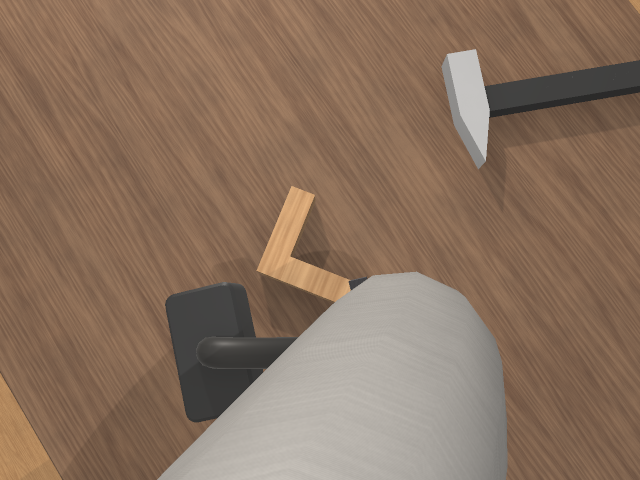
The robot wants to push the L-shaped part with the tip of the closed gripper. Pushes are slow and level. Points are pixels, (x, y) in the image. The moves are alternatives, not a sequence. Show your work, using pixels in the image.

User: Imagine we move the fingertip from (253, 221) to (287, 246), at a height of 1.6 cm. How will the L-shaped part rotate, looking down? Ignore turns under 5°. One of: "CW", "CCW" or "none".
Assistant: Center of mass: (304, 258)
The line of the push goes through the center of mass.
That leaves almost no lever to turn it.
Answer: none

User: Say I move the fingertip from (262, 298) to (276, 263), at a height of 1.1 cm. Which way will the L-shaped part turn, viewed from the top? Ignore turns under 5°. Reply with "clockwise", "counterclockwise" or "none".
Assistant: Center of mass: (304, 258)
Looking along the push, its line passes 2.3 cm left of the center of mass.
Pushing on the left turns it clockwise.
Answer: clockwise

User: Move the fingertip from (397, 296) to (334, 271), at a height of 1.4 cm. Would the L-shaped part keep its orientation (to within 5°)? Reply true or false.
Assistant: Center of mass: (304, 258)
Looking along the push, its line passes 0.1 cm left of the center of mass.
That leaves almost no lever to turn it.
Answer: true

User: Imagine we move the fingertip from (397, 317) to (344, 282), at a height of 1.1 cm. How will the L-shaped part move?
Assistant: Center of mass: (304, 258)
Looking along the push, its line passes 0.2 cm right of the center of mass.
That leaves almost no lever to turn it.
Answer: It slides along with almost no turn.

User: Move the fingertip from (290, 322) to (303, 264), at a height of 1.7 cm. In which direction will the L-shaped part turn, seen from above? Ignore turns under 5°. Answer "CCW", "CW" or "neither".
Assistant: Center of mass: (304, 258)
The line of the push goes through the center of mass.
That leaves almost no lever to turn it.
Answer: neither
